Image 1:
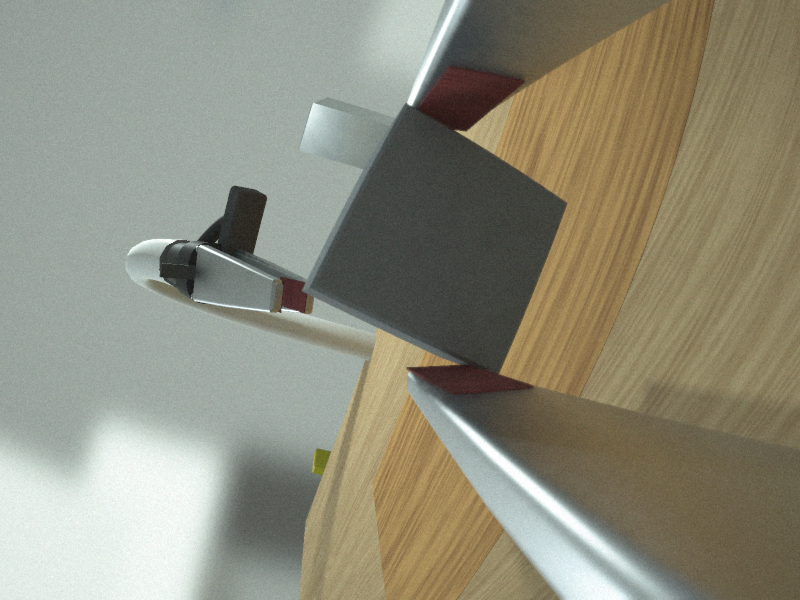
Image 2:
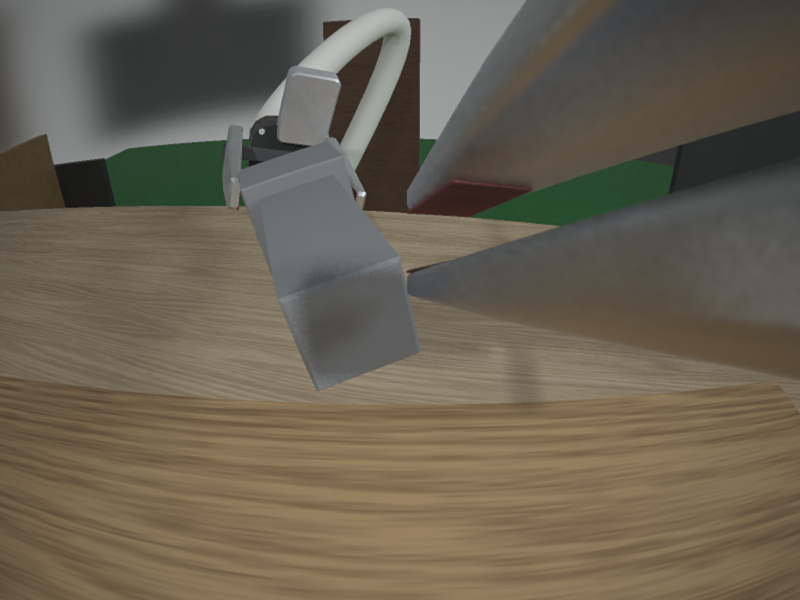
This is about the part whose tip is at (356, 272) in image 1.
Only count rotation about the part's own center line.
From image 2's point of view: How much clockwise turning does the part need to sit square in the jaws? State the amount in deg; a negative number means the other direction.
25.8
